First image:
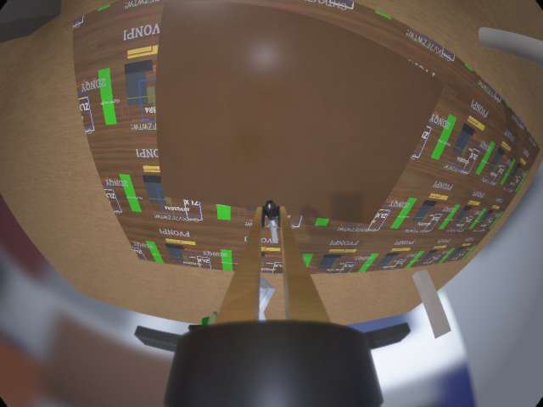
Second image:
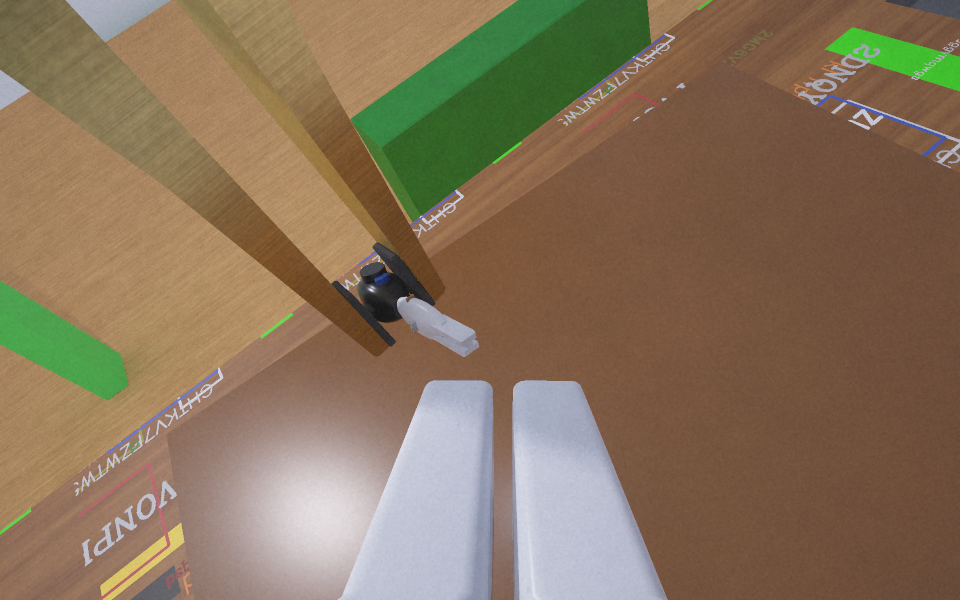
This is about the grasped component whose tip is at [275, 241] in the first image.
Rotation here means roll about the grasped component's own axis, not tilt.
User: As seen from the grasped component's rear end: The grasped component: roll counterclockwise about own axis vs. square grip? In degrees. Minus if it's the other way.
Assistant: 18
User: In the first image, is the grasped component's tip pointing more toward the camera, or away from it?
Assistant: Away
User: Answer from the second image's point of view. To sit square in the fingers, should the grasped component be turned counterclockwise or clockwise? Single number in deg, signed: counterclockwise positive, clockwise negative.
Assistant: 18
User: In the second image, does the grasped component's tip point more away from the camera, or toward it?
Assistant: Toward
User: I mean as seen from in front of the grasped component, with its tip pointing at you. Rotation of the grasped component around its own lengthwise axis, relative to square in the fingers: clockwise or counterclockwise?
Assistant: Clockwise
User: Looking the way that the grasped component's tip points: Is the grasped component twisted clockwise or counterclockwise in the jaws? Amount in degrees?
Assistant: Counterclockwise, 18°
